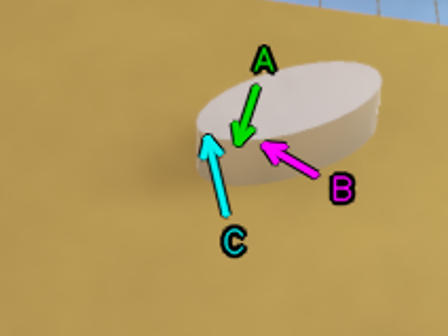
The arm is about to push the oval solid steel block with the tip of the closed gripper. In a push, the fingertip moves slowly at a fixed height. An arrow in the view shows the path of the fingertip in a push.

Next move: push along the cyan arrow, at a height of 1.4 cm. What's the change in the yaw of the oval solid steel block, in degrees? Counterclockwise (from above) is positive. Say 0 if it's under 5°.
-24
